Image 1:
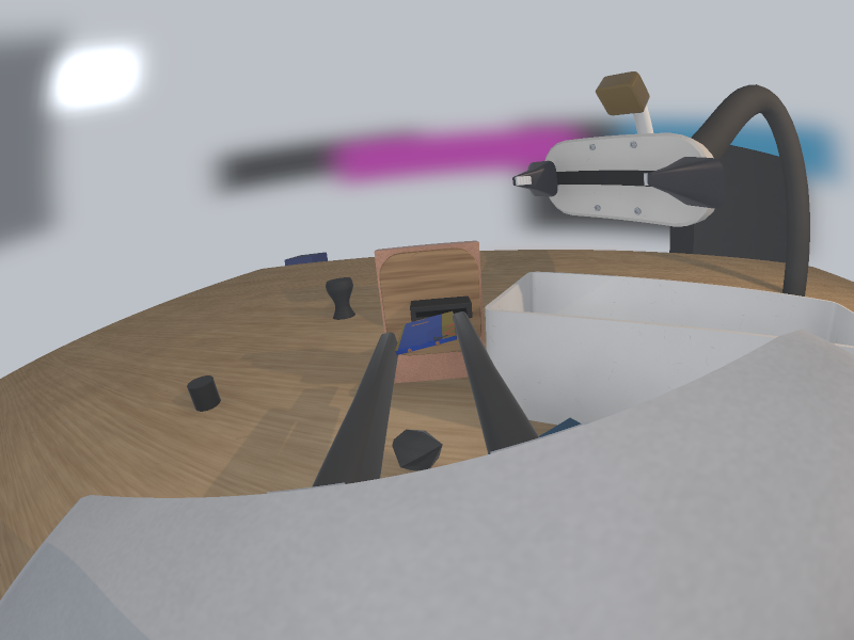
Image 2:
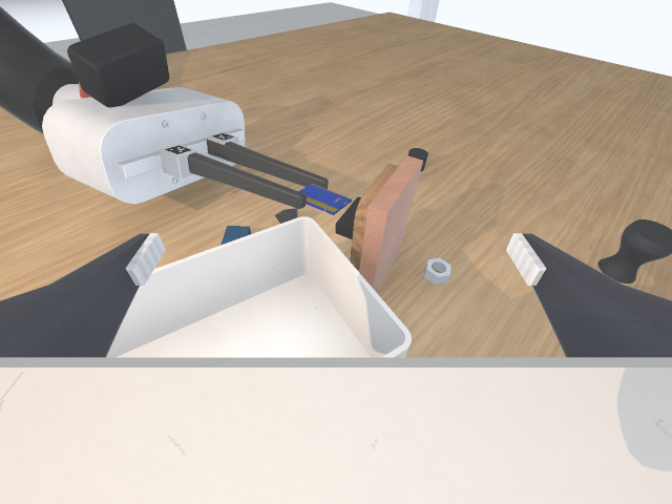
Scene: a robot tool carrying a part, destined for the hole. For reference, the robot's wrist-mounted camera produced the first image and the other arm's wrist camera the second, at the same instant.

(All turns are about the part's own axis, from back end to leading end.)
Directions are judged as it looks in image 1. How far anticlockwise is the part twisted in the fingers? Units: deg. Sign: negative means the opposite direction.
0
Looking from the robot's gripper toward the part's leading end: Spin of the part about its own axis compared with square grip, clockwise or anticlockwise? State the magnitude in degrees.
0 degrees
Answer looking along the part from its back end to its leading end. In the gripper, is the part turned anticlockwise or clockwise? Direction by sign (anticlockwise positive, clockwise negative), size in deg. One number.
0
